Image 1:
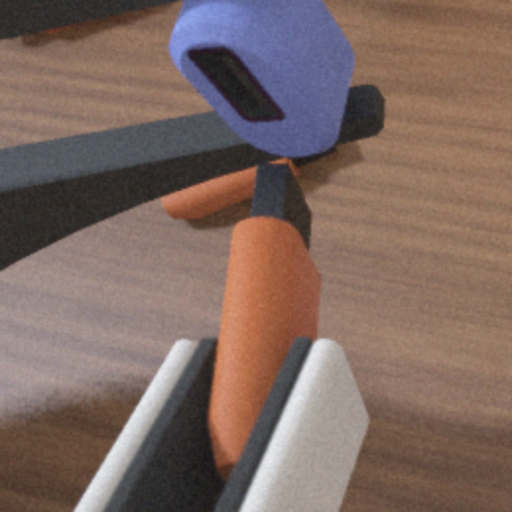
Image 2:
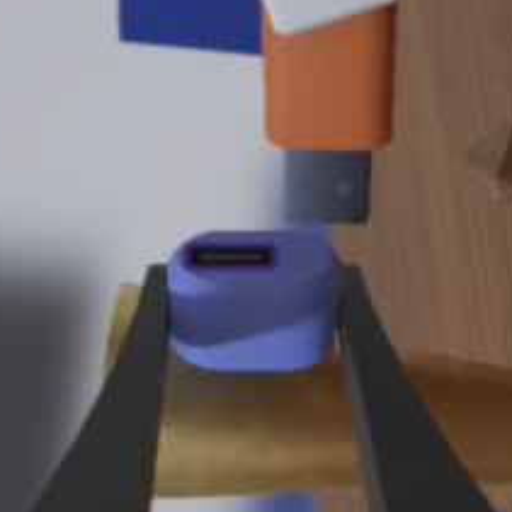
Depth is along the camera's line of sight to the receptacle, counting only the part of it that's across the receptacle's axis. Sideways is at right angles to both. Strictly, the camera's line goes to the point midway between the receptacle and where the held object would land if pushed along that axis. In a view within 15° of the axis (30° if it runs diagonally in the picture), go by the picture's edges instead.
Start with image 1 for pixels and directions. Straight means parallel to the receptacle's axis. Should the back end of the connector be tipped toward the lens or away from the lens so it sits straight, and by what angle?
Away from the lens, 8°

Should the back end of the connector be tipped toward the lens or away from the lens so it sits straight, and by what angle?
Away from the lens, 8°

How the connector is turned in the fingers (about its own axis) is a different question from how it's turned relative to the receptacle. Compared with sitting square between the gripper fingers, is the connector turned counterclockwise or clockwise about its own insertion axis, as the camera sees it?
Clockwise

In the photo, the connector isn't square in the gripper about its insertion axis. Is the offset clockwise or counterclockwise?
Clockwise

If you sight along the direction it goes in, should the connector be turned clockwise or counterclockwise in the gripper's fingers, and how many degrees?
Counterclockwise, 5 degrees

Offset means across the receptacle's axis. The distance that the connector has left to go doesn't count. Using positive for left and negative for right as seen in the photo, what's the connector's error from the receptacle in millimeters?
-9.4 mm

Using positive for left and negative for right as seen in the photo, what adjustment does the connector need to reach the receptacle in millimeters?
+9.4 mm

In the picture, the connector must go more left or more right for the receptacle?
More left

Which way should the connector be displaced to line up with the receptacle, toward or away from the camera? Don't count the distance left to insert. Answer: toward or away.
toward

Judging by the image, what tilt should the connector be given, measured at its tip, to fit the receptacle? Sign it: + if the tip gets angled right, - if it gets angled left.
6°

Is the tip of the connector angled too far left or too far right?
Too far left

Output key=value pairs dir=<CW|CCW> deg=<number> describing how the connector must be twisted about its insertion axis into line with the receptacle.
dir=CCW deg=13

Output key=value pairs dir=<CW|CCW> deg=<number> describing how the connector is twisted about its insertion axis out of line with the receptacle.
dir=CW deg=13
